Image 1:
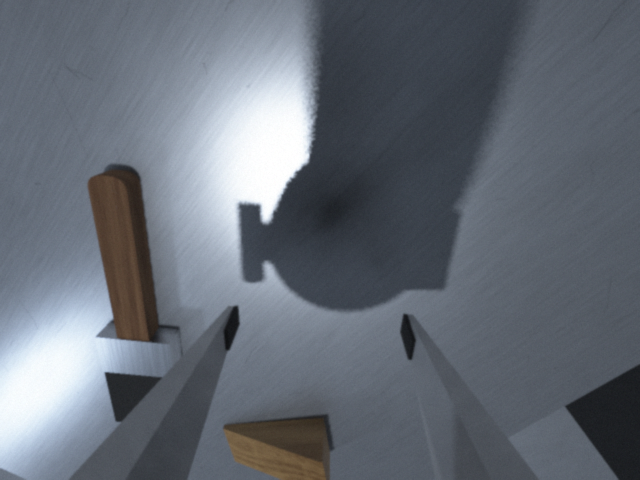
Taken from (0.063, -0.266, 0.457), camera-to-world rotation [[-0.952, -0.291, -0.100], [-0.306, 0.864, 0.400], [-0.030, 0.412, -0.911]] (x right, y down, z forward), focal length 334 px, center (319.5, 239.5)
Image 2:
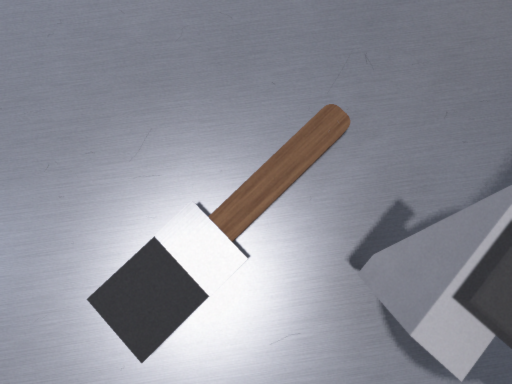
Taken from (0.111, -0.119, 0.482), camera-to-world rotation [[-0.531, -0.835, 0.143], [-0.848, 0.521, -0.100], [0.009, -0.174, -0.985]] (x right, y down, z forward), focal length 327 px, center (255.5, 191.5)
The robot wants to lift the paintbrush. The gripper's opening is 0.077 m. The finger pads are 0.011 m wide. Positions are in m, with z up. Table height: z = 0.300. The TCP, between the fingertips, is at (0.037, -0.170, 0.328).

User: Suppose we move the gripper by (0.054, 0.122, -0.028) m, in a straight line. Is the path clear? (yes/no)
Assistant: no

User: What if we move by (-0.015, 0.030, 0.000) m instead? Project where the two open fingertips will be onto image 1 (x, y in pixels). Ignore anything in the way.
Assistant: (255, 367) and (404, 375)

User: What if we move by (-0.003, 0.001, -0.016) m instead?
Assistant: (251, 299) and (399, 306)

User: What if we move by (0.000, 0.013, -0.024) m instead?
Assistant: (245, 306) and (383, 313)

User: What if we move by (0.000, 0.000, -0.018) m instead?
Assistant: (247, 293) and (394, 301)

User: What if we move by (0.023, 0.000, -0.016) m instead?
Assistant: (202, 282) and (352, 290)

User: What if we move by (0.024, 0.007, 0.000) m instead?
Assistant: (186, 312) and (347, 320)
